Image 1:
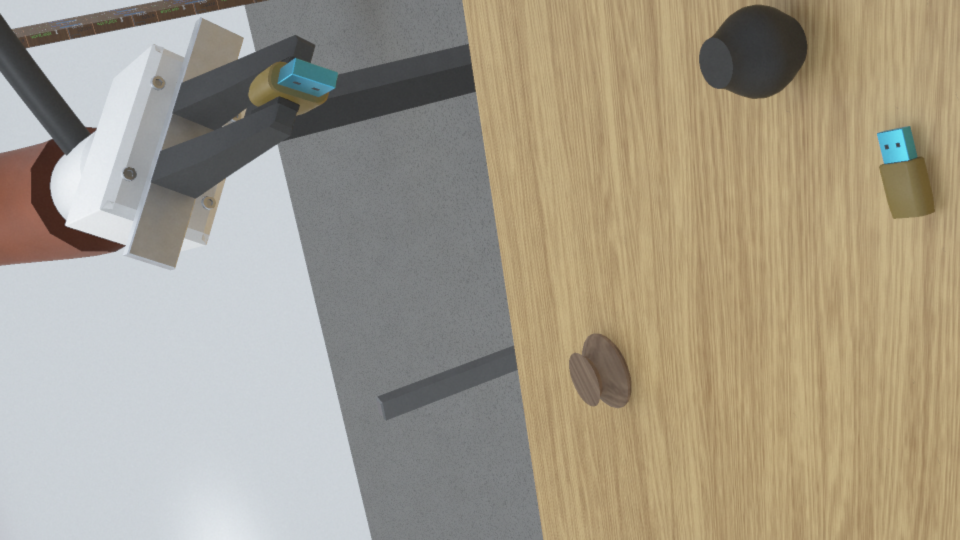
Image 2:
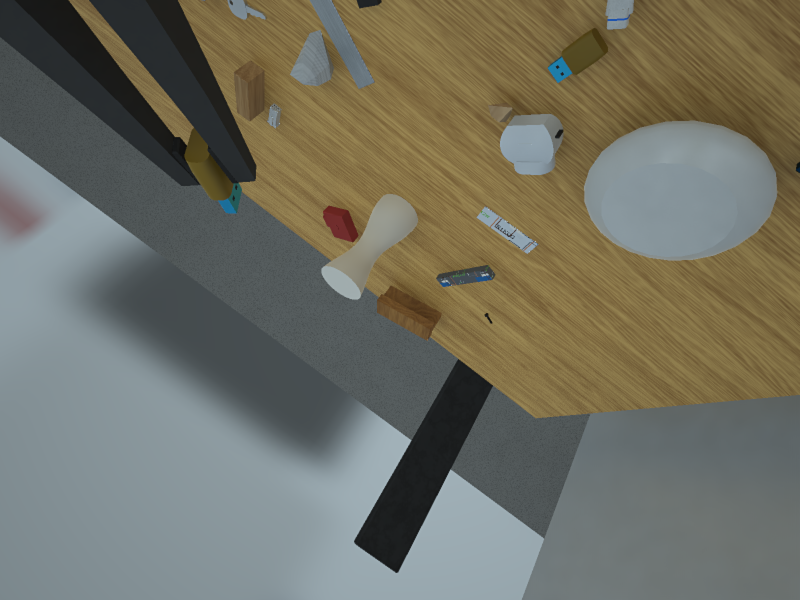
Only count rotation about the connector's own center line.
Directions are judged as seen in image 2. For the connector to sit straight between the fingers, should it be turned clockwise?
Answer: No
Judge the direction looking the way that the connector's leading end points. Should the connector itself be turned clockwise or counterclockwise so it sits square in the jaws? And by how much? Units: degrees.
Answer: Counterclockwise, 5 degrees
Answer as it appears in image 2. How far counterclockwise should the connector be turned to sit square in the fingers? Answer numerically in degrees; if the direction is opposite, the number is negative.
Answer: +5
